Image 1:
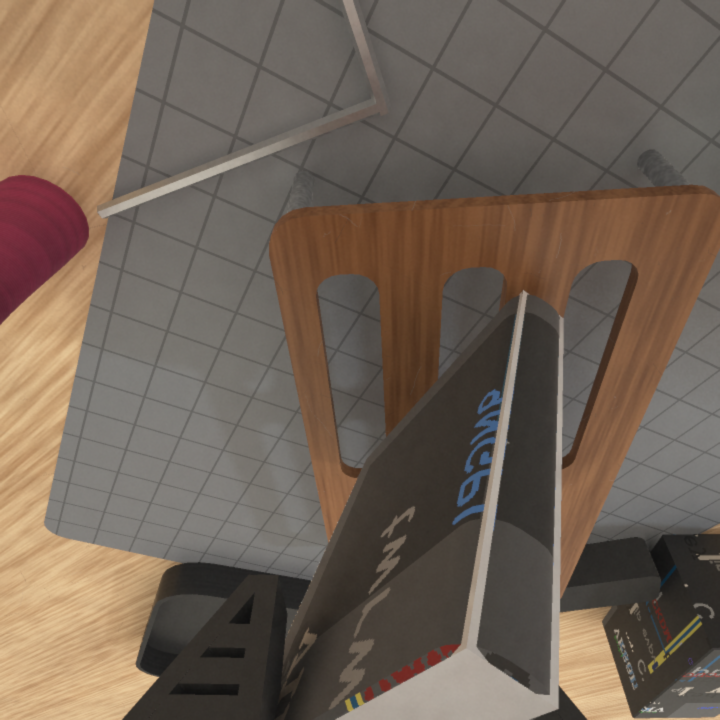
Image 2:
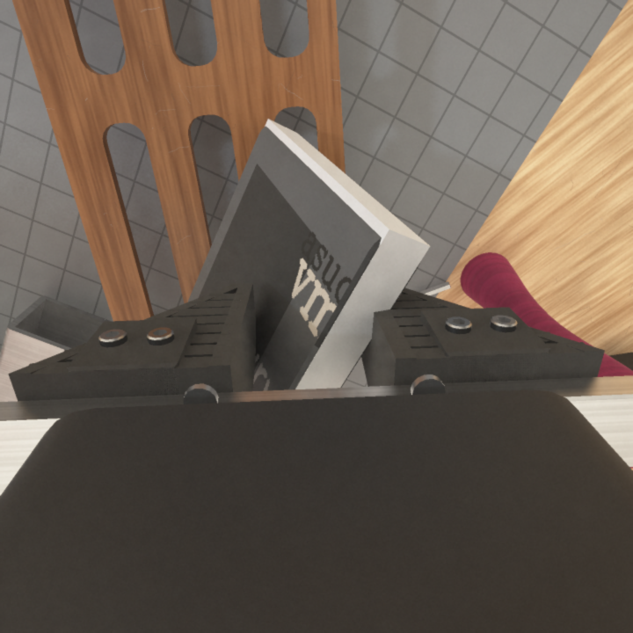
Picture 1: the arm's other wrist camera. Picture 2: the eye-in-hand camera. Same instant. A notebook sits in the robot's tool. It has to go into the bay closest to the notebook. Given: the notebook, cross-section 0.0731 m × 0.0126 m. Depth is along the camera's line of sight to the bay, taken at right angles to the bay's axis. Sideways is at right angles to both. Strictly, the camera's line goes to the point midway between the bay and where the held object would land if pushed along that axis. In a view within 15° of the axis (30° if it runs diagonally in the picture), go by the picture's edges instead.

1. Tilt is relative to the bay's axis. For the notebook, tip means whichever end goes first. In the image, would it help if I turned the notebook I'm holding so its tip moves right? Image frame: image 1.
No

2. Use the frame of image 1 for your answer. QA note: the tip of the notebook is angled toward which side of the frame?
Right

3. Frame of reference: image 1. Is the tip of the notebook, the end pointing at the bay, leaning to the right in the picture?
Yes

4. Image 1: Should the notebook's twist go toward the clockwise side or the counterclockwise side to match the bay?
counterclockwise

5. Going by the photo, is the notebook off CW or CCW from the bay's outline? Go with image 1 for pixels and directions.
It's off 32° CW.

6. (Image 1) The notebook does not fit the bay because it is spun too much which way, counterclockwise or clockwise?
clockwise

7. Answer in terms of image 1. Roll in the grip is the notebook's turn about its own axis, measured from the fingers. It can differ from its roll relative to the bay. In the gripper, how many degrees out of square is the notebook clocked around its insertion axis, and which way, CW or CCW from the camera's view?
29° CW

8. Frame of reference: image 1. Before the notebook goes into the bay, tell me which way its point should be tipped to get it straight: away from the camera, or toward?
Toward

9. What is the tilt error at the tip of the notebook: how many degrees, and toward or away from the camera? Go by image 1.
14° away from the camera

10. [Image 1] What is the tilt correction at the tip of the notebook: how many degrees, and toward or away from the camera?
14° toward the camera

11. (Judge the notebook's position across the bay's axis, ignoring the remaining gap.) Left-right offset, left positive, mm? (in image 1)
4.6 mm

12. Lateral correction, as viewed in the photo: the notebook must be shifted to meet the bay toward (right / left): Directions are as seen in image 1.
Right
